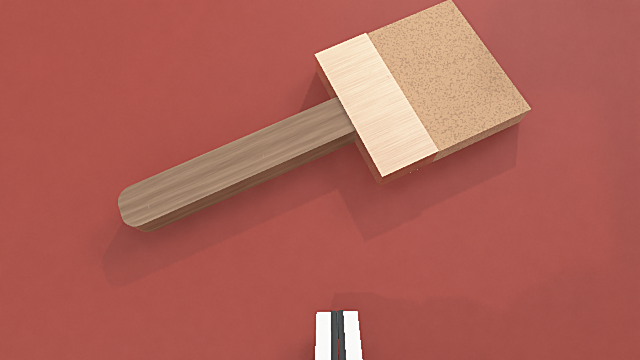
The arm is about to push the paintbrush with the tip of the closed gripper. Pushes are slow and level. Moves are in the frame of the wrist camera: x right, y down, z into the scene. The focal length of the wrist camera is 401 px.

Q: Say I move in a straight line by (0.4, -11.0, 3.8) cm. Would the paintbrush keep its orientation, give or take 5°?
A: No
